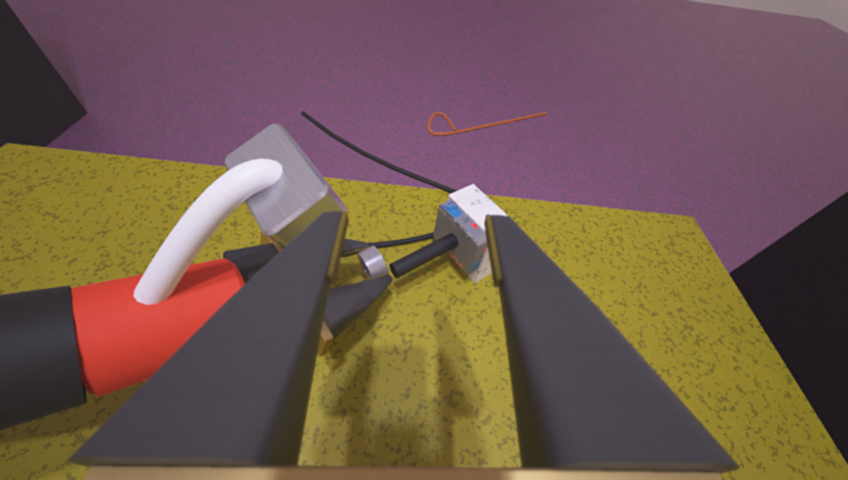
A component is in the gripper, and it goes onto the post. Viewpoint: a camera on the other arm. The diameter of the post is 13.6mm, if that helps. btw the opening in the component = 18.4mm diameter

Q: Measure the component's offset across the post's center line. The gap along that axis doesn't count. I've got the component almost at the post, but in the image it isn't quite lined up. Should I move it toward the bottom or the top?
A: bottom
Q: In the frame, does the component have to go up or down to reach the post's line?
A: It has to go down in the frame.
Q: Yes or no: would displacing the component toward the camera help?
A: Yes
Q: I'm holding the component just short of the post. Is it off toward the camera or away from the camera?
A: It's off away from the camera.
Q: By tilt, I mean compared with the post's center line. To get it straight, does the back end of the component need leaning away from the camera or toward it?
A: Toward the camera
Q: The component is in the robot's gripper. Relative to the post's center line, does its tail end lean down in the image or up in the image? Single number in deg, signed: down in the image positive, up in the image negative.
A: 2
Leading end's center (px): (380, 260)
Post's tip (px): (393, 271)
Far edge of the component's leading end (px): (377, 262)
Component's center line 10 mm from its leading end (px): (369, 266)
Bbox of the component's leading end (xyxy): [372, 245, 389, 275]
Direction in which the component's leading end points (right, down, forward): [0.83, -0.45, 0.33]
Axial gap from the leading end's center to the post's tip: 2.8 mm
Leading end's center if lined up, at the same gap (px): (390, 272)
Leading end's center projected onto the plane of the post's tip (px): (383, 259)
